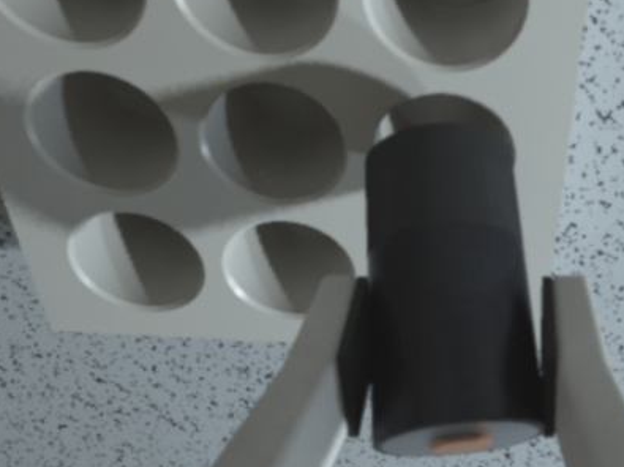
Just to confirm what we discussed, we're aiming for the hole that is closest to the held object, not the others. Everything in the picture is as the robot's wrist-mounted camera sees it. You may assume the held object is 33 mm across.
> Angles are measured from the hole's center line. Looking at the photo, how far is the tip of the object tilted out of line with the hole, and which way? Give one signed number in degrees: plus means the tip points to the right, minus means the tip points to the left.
-10°

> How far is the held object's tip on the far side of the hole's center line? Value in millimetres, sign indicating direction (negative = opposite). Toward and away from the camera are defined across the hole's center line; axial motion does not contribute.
-8

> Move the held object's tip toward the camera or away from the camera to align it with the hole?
Away

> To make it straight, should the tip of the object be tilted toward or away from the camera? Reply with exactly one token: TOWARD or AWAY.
AWAY

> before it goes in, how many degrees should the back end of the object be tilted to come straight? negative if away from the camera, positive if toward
+25°

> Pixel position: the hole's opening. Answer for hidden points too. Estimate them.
(442, 156)

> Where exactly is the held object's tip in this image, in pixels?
(438, 161)

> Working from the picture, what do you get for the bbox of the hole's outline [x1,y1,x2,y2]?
[373, 95, 510, 210]

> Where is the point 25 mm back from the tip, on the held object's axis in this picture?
(446, 264)

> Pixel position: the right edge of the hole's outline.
(510, 165)

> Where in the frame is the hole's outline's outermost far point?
(434, 210)

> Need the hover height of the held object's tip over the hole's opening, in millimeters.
14

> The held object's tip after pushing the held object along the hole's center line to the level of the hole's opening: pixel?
(443, 129)
